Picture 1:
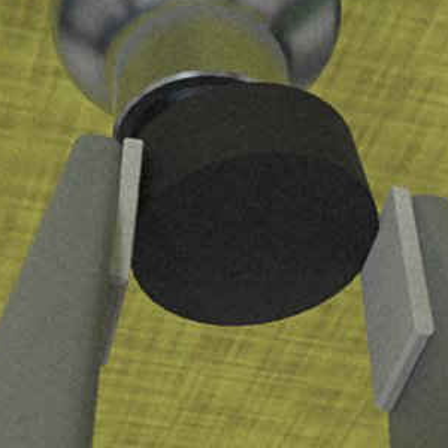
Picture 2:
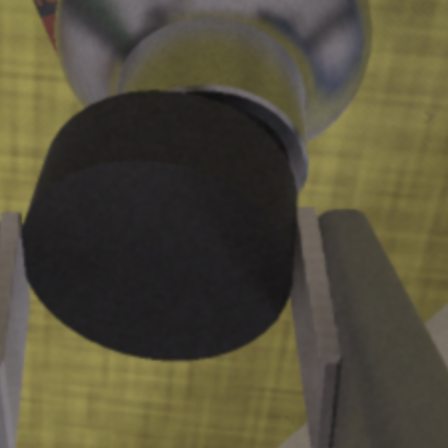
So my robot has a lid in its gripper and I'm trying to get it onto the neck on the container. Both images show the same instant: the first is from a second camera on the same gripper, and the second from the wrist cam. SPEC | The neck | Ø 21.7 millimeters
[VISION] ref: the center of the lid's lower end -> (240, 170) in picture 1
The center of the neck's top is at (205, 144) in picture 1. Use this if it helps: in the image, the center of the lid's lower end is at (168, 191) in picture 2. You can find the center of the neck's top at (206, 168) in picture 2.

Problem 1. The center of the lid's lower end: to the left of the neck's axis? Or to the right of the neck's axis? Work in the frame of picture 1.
Right
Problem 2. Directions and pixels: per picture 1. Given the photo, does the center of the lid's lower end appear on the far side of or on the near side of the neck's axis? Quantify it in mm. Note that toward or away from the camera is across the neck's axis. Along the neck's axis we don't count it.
Far side, 1.0 mm
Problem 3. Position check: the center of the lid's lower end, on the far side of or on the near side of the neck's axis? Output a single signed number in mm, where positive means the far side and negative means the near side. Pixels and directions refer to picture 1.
1.0
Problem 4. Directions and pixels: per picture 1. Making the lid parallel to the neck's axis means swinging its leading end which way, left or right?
Right
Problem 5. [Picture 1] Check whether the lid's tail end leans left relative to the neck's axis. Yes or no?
No
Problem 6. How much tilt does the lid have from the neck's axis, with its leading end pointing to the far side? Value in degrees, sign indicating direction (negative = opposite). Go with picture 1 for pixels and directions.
-1
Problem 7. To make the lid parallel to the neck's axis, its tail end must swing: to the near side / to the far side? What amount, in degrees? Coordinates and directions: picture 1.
Near side, 1°
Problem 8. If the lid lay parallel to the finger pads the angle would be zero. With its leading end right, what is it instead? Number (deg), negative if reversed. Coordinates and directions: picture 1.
-9
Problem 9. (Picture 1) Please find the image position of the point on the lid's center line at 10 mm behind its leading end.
(253, 236)
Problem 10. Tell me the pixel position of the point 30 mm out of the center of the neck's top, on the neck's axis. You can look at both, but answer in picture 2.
(198, 392)
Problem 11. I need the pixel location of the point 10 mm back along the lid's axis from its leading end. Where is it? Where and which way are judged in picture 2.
(155, 258)
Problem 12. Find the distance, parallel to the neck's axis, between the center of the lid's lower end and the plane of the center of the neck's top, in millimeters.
3.8 mm
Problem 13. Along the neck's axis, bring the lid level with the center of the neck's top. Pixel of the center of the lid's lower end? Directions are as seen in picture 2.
(170, 168)
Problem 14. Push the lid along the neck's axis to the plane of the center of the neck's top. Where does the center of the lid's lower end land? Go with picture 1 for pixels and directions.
(237, 148)
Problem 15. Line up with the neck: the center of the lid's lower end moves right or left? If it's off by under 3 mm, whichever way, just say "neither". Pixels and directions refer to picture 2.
Right
